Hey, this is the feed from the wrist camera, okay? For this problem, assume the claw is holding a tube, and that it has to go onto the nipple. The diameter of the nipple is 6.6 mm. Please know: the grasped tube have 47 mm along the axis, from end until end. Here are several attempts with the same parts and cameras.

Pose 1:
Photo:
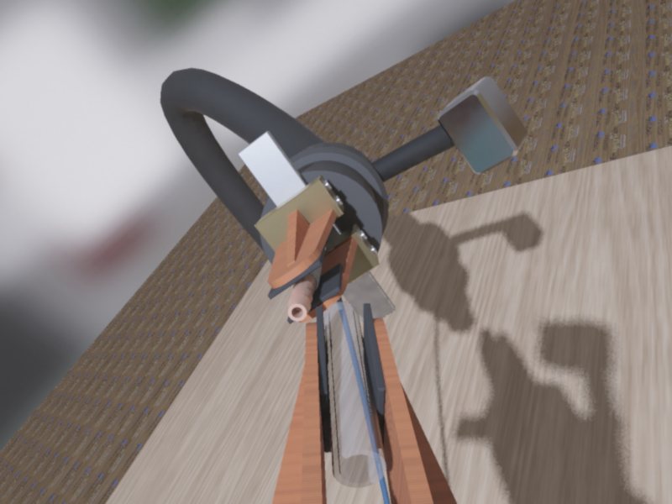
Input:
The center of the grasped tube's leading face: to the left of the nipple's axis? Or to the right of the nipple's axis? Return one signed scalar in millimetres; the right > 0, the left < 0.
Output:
11.9
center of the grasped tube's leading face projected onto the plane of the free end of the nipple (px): (341, 311)
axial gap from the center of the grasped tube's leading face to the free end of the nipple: 3.3 mm

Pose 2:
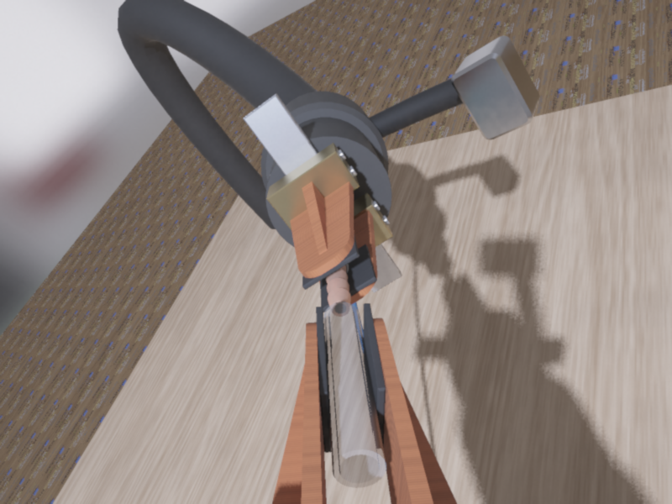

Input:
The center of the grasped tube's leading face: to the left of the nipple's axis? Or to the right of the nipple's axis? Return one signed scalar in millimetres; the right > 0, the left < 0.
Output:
0.0
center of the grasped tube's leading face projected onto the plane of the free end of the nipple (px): (340, 308)
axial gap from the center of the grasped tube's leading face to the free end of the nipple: 3.7 mm

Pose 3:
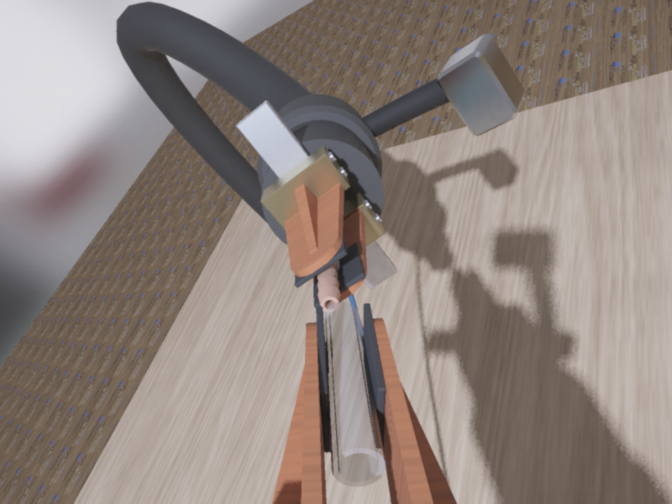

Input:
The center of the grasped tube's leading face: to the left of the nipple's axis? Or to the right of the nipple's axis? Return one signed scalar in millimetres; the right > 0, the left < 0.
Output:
2.9
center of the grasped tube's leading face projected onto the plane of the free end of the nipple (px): (339, 297)
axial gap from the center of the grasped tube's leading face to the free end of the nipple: 9.7 mm

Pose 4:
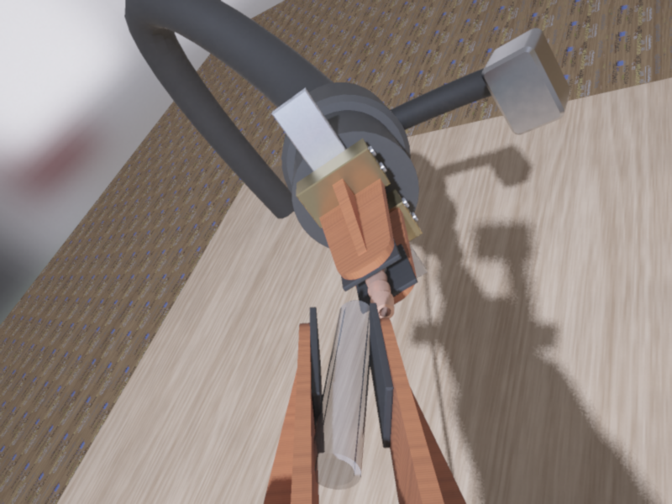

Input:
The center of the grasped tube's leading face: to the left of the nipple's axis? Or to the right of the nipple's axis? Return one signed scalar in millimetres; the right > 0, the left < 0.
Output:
-7.6
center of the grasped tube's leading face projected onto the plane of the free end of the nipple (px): (355, 310)
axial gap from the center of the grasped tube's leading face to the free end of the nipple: 1.7 mm

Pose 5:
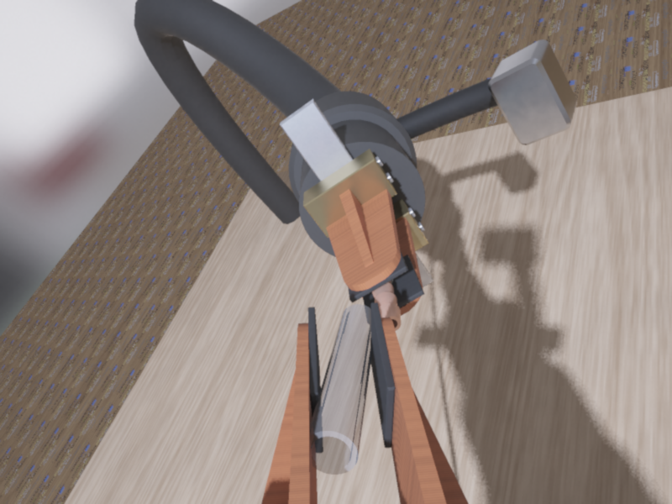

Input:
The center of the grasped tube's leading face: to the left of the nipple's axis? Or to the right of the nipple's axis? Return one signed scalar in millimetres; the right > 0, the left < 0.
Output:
-8.3
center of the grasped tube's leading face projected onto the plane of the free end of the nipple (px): (358, 316)
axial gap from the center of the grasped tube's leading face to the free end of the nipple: 1.4 mm

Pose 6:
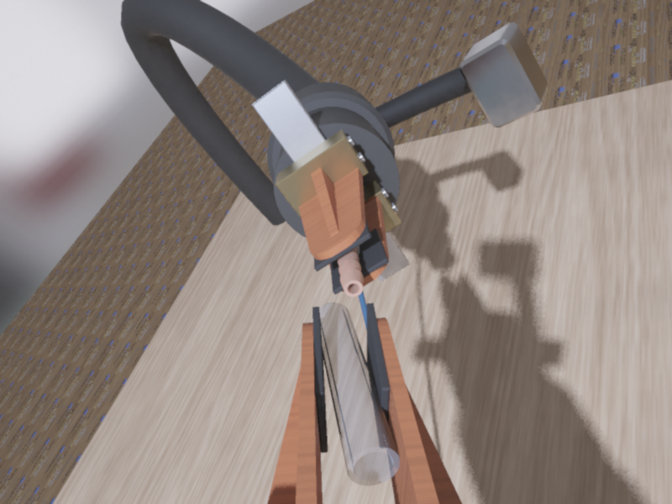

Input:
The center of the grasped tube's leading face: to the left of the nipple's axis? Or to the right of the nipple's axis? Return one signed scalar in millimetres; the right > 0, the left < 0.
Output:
-6.6
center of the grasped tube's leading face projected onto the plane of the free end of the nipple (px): (331, 305)
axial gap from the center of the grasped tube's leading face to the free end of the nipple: 5.8 mm

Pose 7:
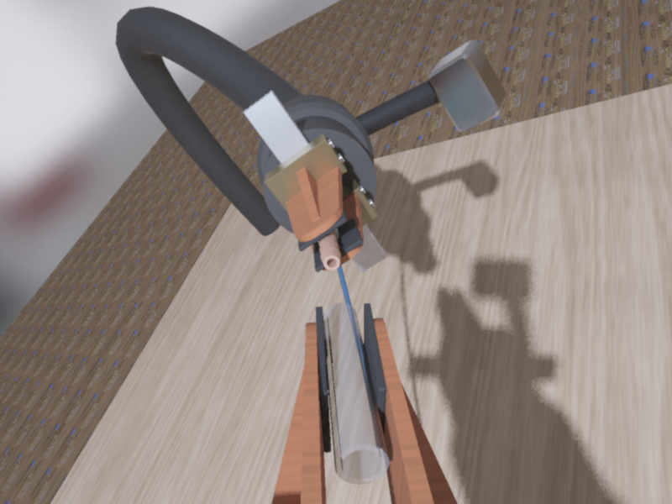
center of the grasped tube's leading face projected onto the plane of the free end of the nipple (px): (332, 272)
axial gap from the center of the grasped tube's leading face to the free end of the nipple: 27.5 mm

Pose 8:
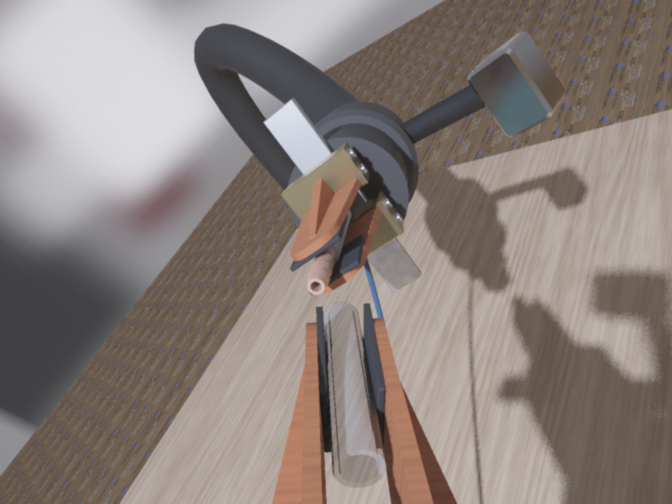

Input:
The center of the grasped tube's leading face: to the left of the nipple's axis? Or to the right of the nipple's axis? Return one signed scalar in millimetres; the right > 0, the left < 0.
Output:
8.9
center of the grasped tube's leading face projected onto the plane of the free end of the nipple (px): (345, 298)
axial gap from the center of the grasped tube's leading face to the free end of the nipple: 10.2 mm
